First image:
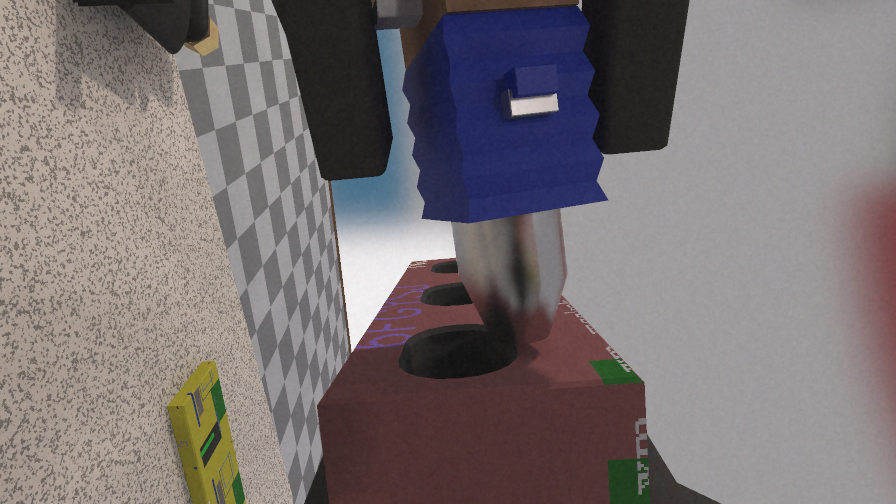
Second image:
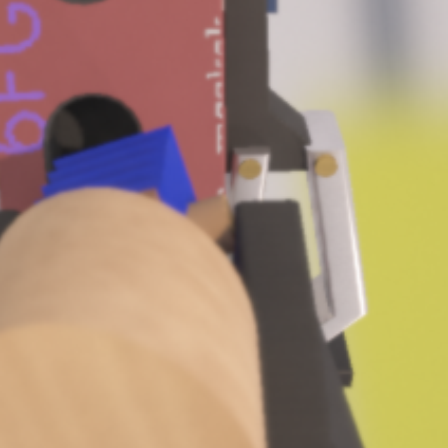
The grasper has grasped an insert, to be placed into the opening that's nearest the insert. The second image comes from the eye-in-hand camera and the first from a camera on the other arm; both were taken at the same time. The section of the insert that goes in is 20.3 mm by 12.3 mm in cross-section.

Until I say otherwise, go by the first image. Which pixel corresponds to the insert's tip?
[517, 331]
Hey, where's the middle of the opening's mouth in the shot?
[457, 347]
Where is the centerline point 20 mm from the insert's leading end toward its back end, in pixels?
[499, 193]
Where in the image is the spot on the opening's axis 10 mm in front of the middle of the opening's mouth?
[451, 281]
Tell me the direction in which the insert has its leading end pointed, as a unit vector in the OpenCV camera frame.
[0.14, 0.98, 0.12]
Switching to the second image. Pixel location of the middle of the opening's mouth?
[95, 165]
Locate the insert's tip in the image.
[148, 178]
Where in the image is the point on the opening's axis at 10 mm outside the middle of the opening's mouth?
[90, 186]
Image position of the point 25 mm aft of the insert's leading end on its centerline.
[136, 243]
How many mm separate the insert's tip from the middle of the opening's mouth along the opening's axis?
2 mm
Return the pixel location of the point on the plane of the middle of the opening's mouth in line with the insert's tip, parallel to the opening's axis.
[148, 174]
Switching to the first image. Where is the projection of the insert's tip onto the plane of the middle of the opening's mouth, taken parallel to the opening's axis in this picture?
[518, 346]
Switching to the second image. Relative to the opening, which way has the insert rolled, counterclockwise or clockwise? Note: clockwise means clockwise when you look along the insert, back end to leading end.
counterclockwise
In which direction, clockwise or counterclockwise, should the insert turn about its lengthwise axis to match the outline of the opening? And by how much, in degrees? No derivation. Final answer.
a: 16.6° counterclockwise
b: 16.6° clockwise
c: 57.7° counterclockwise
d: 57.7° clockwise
b
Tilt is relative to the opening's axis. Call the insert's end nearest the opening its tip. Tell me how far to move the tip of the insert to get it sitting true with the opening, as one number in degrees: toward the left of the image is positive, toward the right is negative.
3.0°
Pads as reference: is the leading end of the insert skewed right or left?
right
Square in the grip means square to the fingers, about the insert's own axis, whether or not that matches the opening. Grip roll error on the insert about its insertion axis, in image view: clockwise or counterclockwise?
counterclockwise
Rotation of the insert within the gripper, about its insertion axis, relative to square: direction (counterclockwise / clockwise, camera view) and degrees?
counterclockwise, 16.6°
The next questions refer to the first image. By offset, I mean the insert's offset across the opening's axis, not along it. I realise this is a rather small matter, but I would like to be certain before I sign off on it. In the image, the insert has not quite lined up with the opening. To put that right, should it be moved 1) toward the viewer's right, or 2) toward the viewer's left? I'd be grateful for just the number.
2
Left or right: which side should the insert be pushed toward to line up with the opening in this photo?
left
